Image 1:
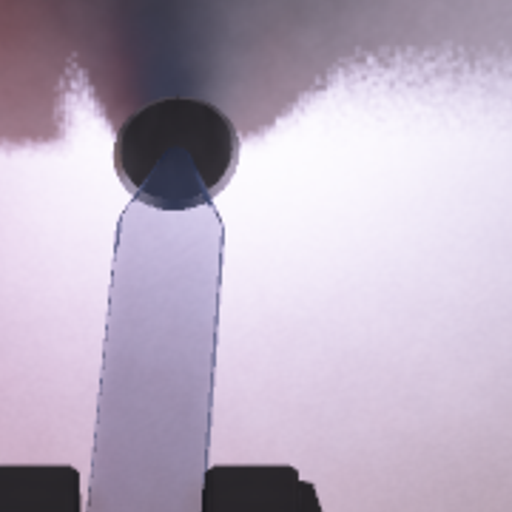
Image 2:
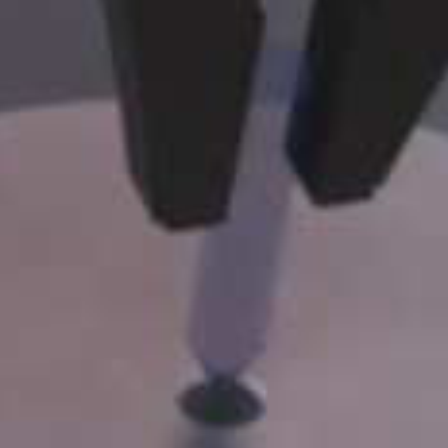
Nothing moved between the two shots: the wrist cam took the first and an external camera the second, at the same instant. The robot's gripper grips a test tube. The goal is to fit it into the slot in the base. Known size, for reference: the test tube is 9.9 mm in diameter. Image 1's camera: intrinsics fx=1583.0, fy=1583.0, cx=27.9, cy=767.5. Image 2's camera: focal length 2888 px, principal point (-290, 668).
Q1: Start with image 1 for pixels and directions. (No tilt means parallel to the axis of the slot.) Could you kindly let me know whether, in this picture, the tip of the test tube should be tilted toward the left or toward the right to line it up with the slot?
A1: The tip should be tilted toward the left.
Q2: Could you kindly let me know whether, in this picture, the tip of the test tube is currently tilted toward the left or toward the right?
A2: The tip is tilted toward the right.
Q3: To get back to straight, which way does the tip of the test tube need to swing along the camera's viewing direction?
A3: Away from the camera
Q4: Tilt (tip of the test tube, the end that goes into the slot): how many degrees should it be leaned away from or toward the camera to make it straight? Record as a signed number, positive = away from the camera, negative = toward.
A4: 13°
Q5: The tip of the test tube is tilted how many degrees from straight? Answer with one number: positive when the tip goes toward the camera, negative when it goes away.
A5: +13°
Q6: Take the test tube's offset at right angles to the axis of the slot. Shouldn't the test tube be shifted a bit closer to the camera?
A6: No
